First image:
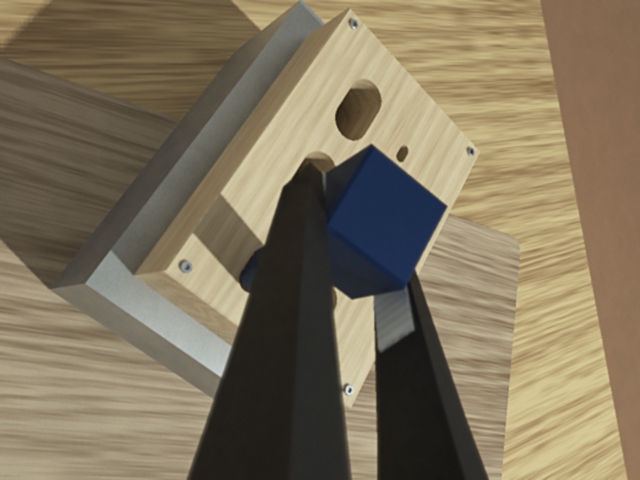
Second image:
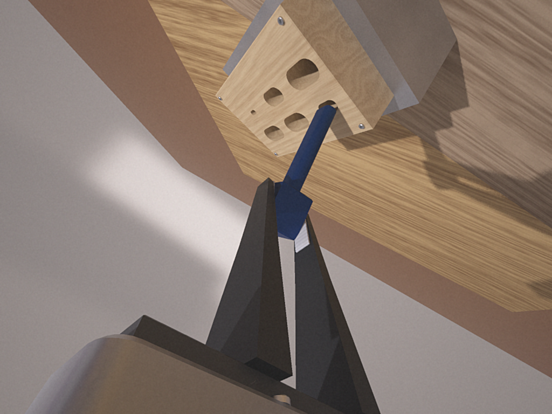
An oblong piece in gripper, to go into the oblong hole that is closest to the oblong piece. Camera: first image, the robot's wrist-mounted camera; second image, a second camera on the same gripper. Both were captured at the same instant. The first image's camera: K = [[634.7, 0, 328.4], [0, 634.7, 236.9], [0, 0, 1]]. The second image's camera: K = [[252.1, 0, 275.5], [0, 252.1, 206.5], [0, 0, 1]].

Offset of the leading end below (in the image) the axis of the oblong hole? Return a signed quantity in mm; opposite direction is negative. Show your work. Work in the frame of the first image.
Leading end at [259, 268], oblong hole at [256, 270]
Gap along the axis ≈ 3.5 mm
Pushed straight in, it lands at [255, 269]
Its miss has a component of 1.6 px toward the top of the picture
Scale that way ≈ 2.73 px/mm
Offset = 1.6 / 2.73 = 0.6 mm
So: -0.6
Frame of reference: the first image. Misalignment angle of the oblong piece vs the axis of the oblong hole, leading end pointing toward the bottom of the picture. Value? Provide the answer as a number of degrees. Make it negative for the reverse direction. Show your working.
Leading end at [259, 268]
50 mm back along its center line: [314, 245]
If it were straight, that would be at [337, 259]
The difference has a component of 15.9 px toward the top of the picture
At about 3.4 px/mm, that's 15.9 / 3.4 = 4.7 mm
Its tail end leans asin(4.7 / 50) = 5° that way, so its leading end points toward the bottom of the picture
So: +5
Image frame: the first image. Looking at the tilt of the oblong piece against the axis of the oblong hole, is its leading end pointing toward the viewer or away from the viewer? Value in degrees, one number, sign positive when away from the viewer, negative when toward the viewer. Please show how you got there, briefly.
If it were straight, the oblong piece would be seen about 27° from end-on
It's seen about 20° from end-on
Its tail end leans 27 - 20 = 7° toward the viewer, so its leading end points away from the viewer
So: +7
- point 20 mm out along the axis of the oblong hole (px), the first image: [283, 267]
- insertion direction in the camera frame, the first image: [-0.55, 0.10, 0.83]
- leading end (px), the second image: [326, 111]
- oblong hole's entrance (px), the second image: [327, 107]
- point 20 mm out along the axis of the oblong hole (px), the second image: [313, 127]
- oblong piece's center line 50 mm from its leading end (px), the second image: [297, 172]
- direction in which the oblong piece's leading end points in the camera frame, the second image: [0.42, -0.88, 0.21]
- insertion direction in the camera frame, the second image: [0.55, -0.79, 0.26]
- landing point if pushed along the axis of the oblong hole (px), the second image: [328, 108]
